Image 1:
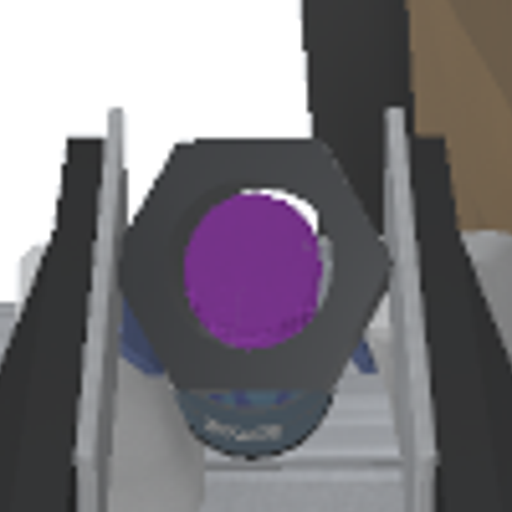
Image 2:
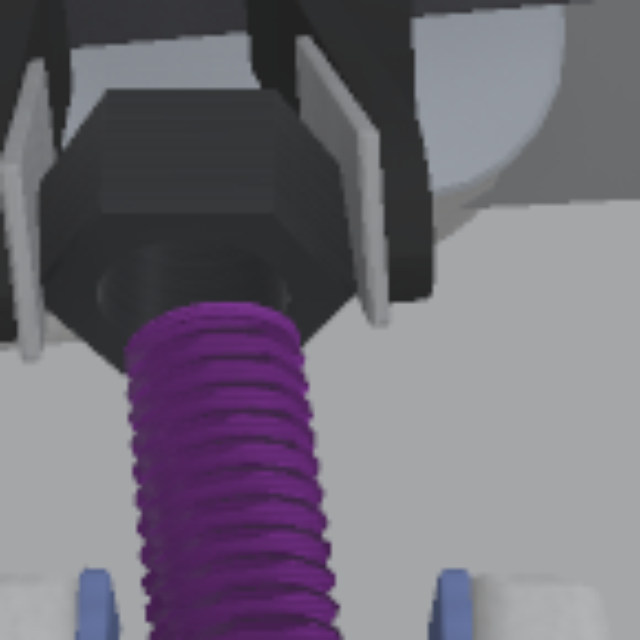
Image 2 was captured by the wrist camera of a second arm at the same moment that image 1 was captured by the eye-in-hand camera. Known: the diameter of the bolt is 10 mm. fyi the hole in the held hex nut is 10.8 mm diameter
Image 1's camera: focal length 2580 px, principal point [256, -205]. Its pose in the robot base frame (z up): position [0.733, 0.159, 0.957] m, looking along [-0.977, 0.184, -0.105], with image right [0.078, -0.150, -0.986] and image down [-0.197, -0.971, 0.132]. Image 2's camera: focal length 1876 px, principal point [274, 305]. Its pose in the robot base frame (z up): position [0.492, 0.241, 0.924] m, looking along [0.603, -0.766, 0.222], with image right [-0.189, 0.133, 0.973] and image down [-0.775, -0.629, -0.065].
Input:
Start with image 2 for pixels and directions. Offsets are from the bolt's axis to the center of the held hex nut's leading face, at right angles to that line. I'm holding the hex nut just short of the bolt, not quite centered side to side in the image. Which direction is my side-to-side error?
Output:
Leftward.
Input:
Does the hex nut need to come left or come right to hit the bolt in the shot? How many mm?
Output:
Right, 1 mm
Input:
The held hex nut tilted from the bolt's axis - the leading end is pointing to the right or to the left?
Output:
Left
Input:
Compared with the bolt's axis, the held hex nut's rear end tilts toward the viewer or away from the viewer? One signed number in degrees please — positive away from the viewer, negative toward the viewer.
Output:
6
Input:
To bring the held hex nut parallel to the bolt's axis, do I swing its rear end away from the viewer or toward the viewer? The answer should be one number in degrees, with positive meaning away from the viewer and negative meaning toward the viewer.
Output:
-6
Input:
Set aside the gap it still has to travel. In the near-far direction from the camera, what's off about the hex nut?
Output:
It's too far from the camera.
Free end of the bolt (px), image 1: [251, 262]
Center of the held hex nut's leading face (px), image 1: [262, 270]
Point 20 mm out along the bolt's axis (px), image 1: [250, 211]
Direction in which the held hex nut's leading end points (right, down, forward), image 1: [0.11, 0.23, 0.97]
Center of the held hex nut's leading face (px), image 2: [192, 298]
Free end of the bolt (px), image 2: [212, 343]
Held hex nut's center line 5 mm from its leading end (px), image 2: [194, 228]
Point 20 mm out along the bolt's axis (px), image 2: [180, 52]
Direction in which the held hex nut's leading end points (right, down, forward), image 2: [0.00, 0.81, -0.58]
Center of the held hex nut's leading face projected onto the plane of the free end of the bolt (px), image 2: [198, 355]
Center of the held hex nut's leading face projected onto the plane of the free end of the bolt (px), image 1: [262, 278]
